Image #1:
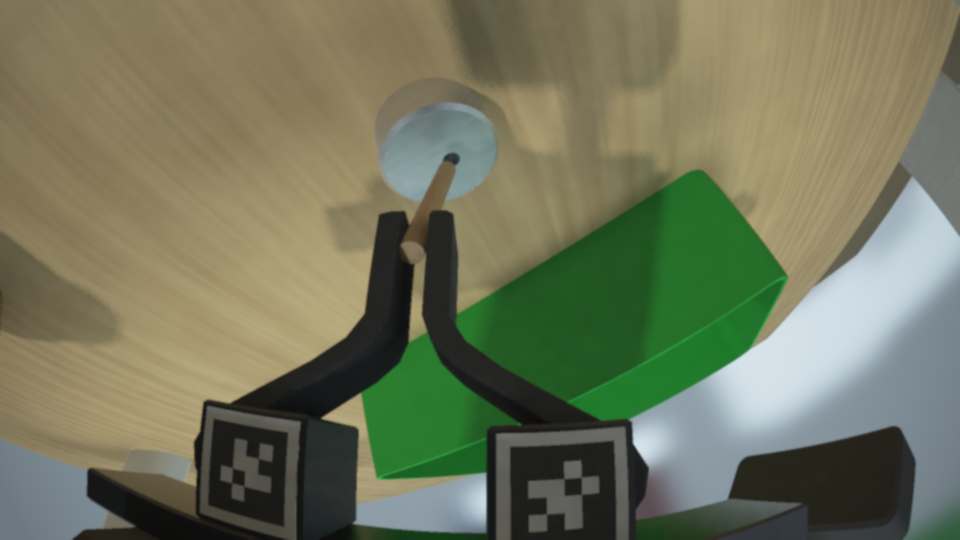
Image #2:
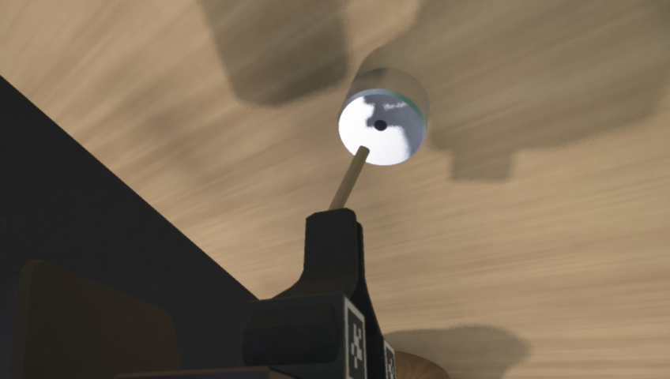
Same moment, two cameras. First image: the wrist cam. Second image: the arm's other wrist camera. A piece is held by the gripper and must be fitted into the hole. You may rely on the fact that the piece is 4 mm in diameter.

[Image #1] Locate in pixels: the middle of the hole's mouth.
(451, 160)
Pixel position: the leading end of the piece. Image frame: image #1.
(447, 169)
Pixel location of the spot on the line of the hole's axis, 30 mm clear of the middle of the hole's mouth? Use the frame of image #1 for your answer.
(485, 248)
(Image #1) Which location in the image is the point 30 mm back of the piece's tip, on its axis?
(417, 238)
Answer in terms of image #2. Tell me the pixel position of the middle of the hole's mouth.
(380, 125)
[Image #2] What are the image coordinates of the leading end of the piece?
(364, 149)
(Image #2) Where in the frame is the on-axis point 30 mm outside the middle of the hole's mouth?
(363, 184)
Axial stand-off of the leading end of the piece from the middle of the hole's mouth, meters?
0.0090 m
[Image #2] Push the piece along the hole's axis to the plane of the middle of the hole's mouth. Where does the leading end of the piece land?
(369, 133)
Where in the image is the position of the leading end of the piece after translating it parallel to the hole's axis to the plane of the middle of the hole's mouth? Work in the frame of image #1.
(439, 148)
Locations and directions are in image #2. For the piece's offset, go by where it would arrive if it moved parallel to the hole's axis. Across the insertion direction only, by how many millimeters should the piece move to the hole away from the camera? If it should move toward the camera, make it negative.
-4.3 mm
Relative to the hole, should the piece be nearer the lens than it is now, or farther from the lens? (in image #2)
Nearer
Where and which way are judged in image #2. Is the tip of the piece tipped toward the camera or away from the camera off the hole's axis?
Toward
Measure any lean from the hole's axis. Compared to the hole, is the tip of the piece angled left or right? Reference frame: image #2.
Right.
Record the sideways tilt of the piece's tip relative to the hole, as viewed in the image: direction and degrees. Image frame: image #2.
Right, 8°
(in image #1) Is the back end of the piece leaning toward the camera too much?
Yes
